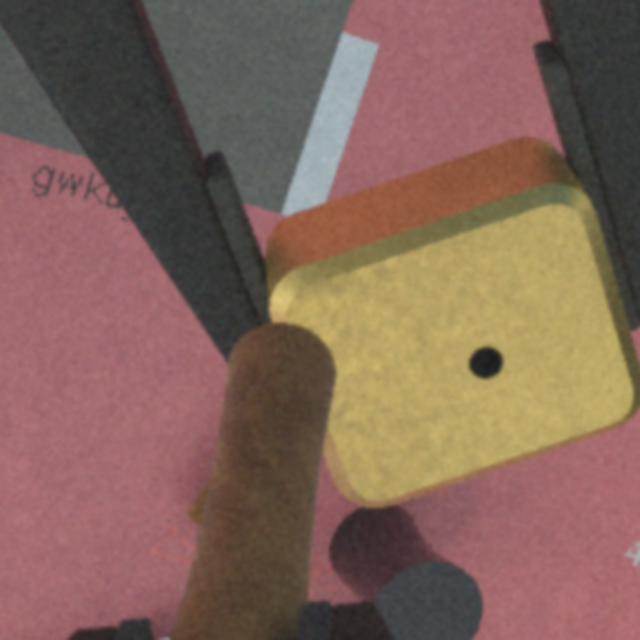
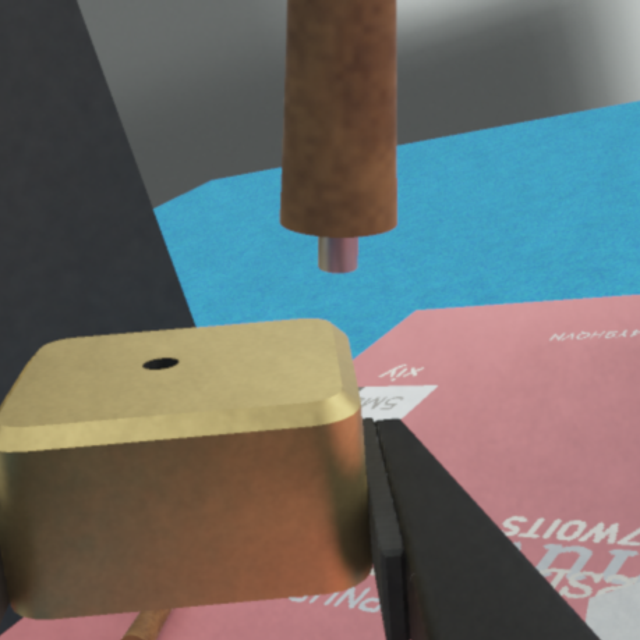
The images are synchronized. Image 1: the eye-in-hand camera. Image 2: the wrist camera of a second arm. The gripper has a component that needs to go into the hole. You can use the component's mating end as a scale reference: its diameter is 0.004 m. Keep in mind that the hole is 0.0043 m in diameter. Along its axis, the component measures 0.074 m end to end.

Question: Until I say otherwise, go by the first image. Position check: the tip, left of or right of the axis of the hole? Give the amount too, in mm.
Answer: 22 mm left
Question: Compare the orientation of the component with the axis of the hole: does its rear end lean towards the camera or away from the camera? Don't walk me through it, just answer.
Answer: towards
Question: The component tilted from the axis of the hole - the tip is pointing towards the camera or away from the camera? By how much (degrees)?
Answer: 2.5 degrees away
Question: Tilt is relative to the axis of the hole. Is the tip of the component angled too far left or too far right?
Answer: Too far right
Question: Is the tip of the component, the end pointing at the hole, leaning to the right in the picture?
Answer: Yes
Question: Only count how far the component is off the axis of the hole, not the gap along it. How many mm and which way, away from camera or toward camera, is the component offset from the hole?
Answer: 12 mm toward the camera.
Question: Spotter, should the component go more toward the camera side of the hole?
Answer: No
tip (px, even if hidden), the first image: [284, 357]
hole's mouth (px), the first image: [486, 362]
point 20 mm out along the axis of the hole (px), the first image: [511, 434]
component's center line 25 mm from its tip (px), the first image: [269, 452]
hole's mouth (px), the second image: [160, 363]
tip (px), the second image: [337, 267]
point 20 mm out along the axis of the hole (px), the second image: [138, 192]
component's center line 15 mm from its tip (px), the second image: [340, 117]
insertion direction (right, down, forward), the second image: [0.07, 0.95, 0.31]
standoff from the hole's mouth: 13 mm
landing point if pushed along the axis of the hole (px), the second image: [347, 392]
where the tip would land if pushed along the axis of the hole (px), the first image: [280, 312]
